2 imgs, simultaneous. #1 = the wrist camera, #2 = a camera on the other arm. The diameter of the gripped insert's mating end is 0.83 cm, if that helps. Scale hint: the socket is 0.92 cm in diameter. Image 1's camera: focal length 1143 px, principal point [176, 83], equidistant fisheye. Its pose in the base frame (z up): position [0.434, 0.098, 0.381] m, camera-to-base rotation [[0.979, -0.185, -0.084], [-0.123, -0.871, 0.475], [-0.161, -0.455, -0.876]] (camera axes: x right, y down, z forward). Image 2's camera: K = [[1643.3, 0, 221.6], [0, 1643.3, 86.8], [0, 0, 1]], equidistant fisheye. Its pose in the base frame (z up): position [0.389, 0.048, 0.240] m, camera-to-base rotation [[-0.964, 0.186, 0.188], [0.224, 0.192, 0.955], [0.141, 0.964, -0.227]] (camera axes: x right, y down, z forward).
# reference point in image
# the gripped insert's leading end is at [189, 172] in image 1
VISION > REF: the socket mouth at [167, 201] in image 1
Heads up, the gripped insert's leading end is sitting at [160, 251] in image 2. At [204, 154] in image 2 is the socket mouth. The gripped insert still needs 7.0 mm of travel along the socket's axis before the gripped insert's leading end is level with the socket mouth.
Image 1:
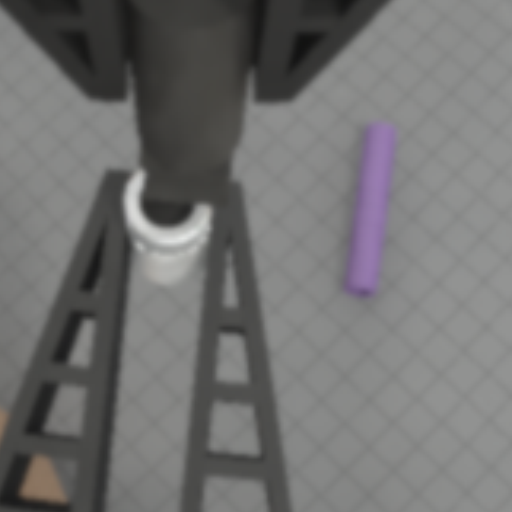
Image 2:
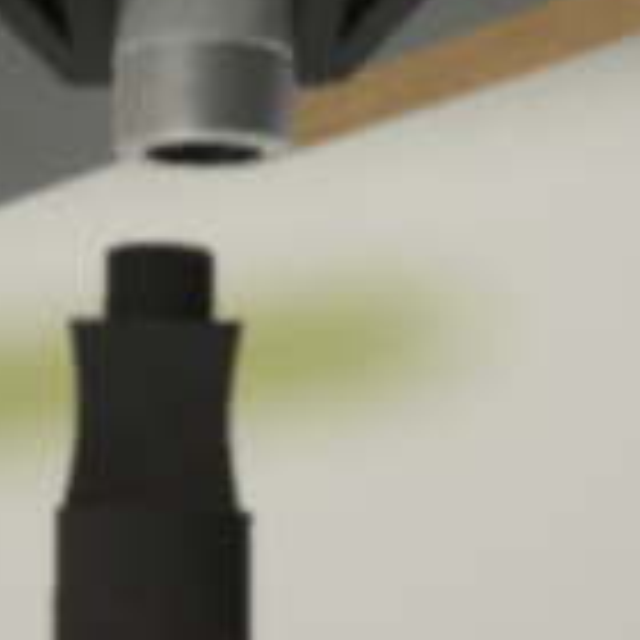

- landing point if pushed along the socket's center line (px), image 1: [190, 189]
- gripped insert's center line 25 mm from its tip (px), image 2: [152, 581]
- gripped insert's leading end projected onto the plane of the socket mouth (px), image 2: [160, 160]
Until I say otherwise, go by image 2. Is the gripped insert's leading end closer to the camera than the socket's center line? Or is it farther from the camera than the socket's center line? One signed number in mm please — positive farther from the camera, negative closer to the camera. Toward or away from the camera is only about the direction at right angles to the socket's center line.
2.4
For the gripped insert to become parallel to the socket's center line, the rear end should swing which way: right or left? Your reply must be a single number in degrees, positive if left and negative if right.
-1
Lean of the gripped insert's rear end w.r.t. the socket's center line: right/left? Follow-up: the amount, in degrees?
left, 1°
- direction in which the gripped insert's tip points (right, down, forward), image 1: [0.01, 0.41, 0.91]
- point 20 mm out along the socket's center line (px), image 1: [162, 151]
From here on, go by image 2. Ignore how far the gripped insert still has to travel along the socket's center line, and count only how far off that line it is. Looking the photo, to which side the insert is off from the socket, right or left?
Left
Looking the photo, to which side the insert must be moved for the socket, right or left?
Right
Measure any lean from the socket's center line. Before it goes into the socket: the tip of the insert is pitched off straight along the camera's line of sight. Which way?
Away from the lens
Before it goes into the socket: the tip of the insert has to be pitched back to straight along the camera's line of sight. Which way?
Toward the lens
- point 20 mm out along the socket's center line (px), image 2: [204, 420]
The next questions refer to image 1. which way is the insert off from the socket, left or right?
right
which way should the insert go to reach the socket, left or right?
left
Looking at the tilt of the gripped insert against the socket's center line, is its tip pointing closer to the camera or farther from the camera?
farther
